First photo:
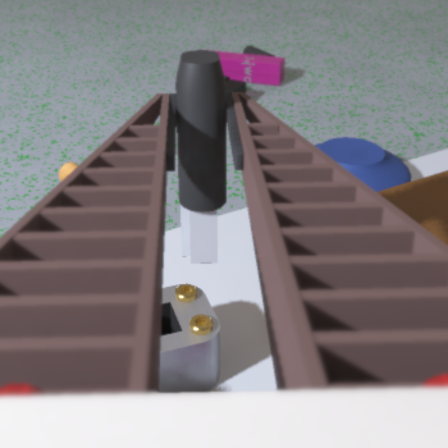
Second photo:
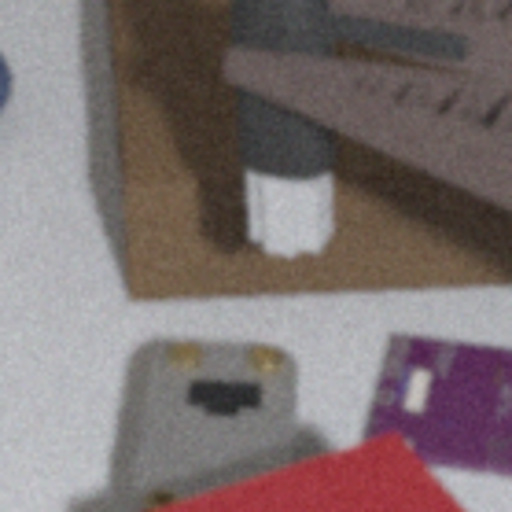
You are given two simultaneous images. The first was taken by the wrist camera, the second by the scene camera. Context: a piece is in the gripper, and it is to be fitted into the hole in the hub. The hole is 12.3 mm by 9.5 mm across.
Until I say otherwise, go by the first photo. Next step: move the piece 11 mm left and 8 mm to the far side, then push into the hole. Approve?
Not yet. Swing the piece's rear end 2° to the near side, pivoting on its bottom. Turn it 17° counterclockwise, as seen from its rear end. Then make that move, and push it straight in.
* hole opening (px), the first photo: [163, 318]
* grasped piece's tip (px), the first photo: [203, 250]
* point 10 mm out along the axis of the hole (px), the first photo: [162, 289]
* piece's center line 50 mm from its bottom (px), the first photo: [200, 60]
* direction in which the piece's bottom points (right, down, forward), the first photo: [0.02, 0.96, 0.28]
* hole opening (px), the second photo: [224, 394]
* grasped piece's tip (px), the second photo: [292, 236]
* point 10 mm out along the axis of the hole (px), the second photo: [223, 347]
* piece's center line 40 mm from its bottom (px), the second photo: [281, 30]
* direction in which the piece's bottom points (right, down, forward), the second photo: [0.14, 0.83, 0.54]
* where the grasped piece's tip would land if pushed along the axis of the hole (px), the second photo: [291, 367]
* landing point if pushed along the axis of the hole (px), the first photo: [203, 338]

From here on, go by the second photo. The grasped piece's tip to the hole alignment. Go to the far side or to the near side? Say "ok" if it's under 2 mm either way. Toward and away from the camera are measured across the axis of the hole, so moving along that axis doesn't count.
near side

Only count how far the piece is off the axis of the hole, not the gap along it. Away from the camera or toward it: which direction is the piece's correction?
Toward the camera.
